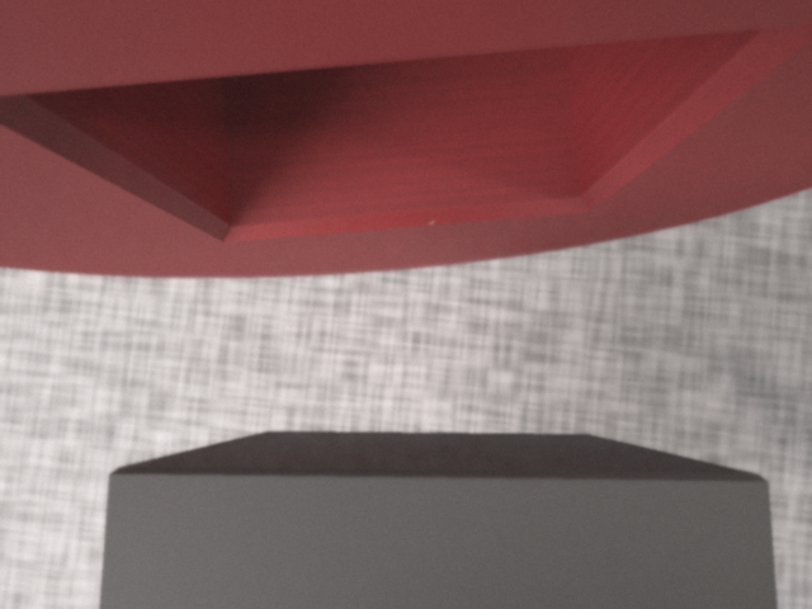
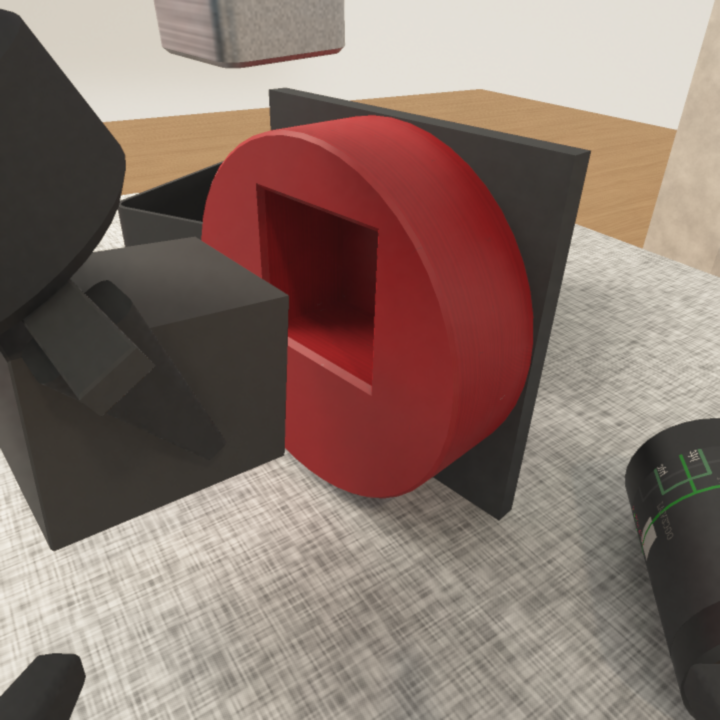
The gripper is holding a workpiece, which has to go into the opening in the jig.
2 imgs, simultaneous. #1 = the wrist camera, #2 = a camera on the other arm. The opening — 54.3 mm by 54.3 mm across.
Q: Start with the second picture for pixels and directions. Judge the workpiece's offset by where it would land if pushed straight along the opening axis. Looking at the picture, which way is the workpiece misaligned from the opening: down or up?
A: Down
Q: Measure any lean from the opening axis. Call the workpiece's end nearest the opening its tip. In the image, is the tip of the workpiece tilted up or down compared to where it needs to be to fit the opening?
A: down
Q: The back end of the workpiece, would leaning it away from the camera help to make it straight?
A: No
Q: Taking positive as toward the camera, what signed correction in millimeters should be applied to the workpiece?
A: +4.2 mm
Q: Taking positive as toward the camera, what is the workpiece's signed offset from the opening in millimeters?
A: -4.2 mm
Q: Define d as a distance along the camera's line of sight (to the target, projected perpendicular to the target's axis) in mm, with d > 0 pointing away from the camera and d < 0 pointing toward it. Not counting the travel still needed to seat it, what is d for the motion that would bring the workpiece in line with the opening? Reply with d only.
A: -4.2
